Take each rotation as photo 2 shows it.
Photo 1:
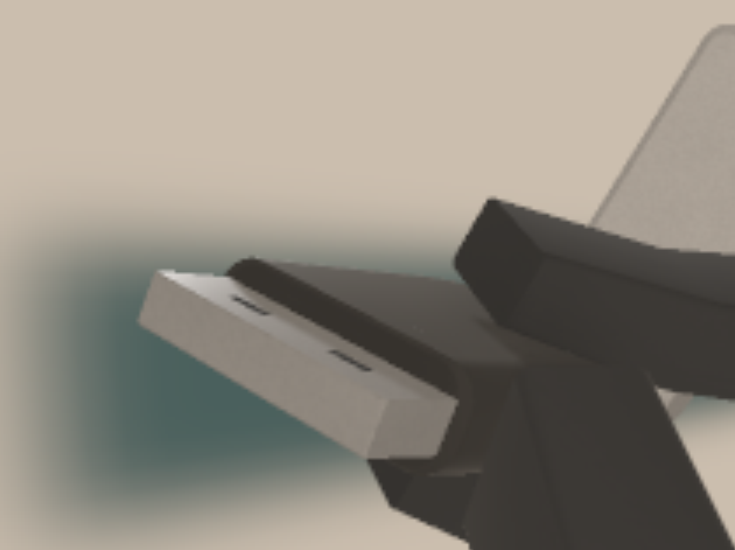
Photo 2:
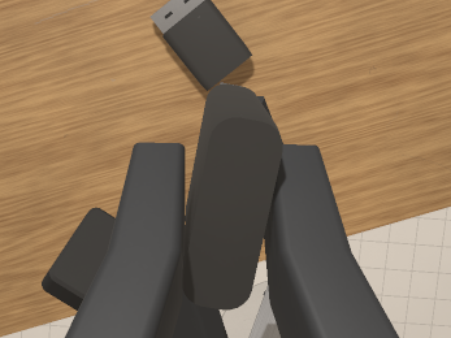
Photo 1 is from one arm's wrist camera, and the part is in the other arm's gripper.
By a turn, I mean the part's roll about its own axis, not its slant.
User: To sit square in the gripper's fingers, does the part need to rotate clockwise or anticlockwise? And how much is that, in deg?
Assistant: anticlockwise, 10°
